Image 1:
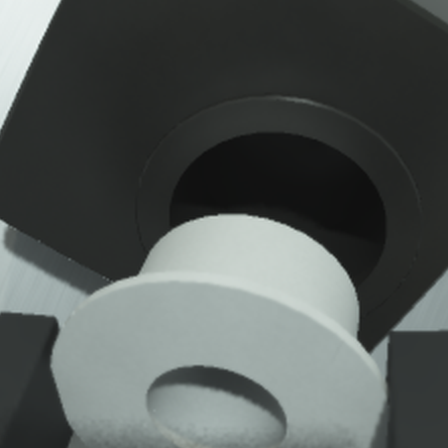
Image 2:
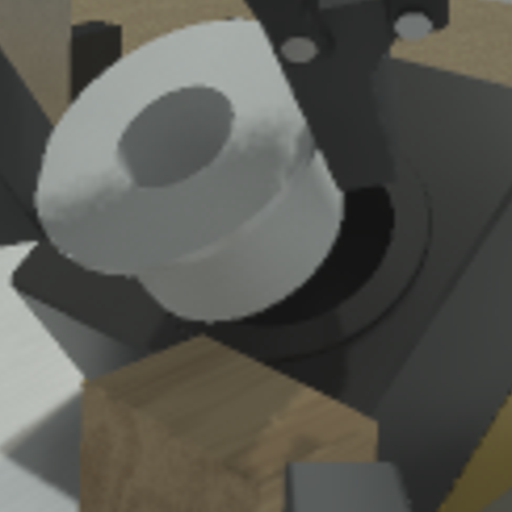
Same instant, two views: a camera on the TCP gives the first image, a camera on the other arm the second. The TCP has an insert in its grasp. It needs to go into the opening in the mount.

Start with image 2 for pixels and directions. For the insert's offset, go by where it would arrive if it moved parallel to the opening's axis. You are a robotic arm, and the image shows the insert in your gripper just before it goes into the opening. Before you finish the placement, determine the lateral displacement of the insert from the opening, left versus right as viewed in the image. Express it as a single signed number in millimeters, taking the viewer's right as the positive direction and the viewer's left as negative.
-6.8 mm
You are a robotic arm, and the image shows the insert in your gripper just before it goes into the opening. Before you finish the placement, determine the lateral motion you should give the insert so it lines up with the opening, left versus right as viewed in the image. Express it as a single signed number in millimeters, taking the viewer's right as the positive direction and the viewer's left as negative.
+6.8 mm
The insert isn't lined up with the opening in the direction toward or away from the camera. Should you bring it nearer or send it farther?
Farther
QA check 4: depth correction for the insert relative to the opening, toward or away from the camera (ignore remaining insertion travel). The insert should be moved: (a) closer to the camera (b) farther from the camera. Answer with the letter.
b
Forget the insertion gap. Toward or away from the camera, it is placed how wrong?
Too much toward the camera
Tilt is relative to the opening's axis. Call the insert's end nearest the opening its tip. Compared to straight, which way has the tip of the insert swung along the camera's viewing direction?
Toward the camera
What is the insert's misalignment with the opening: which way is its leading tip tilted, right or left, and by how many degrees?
Right, 4 degrees
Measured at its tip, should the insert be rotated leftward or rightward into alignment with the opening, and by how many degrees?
Leftward, 4°
